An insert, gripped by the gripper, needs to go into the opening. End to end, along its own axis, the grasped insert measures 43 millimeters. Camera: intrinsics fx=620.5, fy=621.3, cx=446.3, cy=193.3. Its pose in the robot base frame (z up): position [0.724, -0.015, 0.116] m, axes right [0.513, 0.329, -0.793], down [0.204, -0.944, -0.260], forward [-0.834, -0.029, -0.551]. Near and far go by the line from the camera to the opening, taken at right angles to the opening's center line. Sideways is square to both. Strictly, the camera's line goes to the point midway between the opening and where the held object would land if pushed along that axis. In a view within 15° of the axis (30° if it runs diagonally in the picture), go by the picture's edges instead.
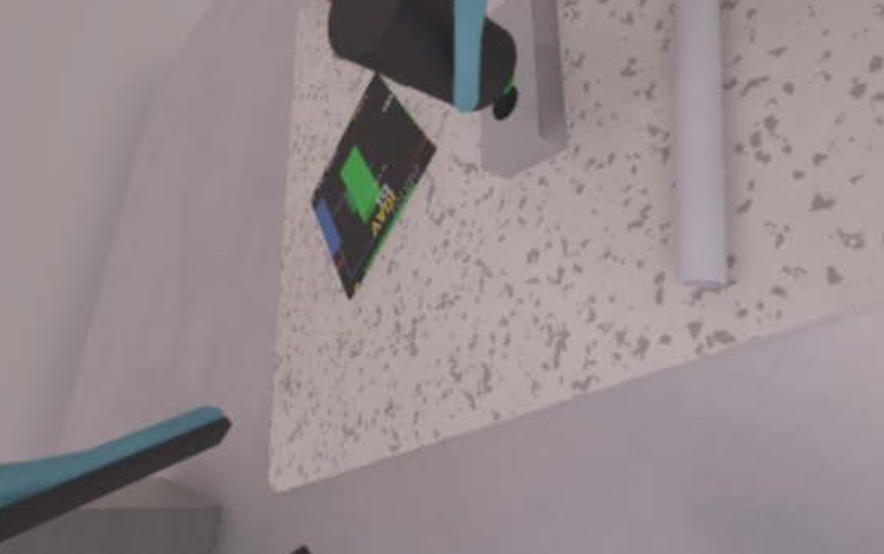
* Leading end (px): [500, 78]
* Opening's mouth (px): [504, 102]
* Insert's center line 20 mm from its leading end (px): [444, 48]
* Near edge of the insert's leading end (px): [512, 84]
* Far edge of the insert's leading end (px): [488, 73]
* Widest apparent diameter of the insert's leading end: 37 px
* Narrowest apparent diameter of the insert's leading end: 26 px
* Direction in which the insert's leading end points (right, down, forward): [0.67, 0.19, 0.72]
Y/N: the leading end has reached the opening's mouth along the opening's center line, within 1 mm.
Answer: No
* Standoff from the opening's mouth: 8.2 mm
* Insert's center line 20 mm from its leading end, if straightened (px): [432, 46]
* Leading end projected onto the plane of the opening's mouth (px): [524, 91]
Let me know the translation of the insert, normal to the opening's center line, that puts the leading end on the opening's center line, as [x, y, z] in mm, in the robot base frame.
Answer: [-6.4, -3.5, 0.0]
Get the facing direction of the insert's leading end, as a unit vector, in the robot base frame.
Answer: [-0.22, 0.02, -0.98]
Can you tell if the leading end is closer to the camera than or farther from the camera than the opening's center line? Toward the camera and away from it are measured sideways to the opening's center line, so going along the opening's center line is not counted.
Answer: Closer
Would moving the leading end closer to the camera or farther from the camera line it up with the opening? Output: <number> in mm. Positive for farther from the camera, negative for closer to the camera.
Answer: 5.6
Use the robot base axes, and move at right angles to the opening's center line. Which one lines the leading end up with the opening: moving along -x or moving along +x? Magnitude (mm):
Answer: 6.4 mm -x
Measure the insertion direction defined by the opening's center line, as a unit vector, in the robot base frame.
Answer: [0.00, 0.00, -1.00]
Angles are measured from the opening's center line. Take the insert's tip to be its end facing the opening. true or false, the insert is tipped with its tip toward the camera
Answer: false
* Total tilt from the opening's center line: 13°
